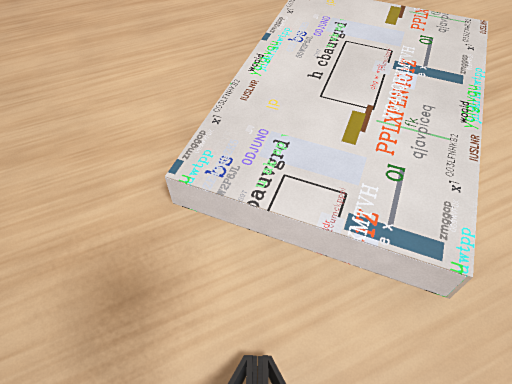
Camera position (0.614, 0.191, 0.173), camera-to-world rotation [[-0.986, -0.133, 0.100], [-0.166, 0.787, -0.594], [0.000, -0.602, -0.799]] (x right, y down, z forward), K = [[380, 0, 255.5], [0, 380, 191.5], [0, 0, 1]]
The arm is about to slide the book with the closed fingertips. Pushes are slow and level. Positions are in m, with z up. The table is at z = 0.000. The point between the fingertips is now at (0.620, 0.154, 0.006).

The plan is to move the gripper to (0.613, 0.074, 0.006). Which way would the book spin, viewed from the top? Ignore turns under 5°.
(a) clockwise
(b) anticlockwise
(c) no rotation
c

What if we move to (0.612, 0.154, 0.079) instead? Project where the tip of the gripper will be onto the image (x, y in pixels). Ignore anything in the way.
(288, 299)
